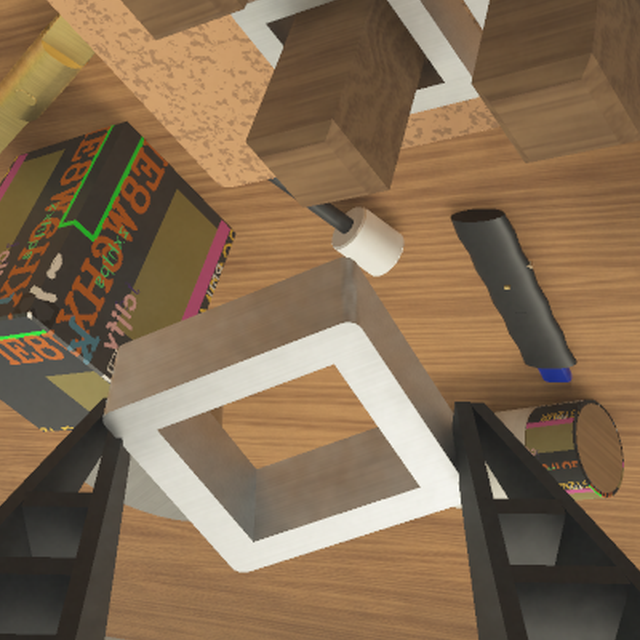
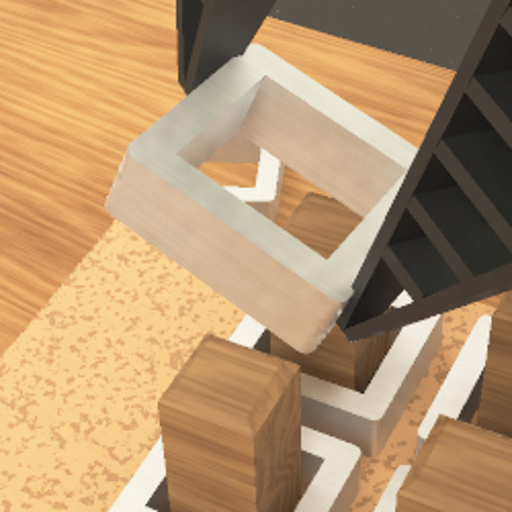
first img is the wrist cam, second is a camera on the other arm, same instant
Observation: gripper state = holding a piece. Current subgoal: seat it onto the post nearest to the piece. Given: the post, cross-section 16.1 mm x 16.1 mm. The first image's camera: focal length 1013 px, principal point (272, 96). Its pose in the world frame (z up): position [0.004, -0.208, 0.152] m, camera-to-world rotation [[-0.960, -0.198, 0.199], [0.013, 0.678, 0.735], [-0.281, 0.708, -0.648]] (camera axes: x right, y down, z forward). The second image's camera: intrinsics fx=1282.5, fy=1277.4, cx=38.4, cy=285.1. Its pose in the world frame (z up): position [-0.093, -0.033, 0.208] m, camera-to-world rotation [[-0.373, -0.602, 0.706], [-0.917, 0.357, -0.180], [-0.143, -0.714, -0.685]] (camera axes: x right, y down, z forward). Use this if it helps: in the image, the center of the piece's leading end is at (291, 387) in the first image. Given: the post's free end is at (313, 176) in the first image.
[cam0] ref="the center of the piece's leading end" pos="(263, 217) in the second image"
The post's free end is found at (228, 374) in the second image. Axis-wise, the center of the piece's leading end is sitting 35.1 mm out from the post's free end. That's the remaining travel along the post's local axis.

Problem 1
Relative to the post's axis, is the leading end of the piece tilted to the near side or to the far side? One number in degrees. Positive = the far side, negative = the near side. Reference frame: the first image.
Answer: +19
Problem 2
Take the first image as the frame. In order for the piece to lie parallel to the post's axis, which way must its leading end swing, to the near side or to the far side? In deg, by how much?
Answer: near side, 19 degrees
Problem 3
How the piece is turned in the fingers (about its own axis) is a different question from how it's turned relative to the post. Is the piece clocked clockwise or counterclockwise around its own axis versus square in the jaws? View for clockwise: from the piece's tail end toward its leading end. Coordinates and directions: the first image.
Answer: counterclockwise
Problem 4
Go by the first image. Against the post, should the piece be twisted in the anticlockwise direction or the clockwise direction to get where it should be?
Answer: anticlockwise
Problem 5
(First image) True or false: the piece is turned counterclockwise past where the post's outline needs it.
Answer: False
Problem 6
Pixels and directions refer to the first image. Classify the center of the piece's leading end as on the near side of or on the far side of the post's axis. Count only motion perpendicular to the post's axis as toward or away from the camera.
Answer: near side
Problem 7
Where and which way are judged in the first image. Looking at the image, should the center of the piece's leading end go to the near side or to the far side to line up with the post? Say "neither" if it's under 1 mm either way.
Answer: far side
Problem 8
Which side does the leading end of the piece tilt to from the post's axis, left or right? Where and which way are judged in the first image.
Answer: left
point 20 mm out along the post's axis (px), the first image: (276, 287)
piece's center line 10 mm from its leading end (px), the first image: (291, 454)
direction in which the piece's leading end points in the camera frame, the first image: [0.02, -0.51, 0.86]
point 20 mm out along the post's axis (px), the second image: (222, 280)
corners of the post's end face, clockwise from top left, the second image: (211, 336), (282, 361), (246, 415), (174, 388)
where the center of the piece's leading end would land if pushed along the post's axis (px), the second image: (269, 394)
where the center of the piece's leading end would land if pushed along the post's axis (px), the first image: (356, 171)
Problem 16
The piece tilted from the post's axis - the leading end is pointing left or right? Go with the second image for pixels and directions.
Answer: left
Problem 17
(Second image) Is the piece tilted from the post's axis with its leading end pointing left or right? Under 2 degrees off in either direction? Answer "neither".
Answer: left
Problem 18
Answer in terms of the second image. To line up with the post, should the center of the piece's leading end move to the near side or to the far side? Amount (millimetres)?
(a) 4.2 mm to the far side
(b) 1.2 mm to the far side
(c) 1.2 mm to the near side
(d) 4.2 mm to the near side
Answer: a
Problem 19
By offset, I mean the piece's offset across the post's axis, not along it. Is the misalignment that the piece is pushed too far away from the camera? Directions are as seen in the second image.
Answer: No
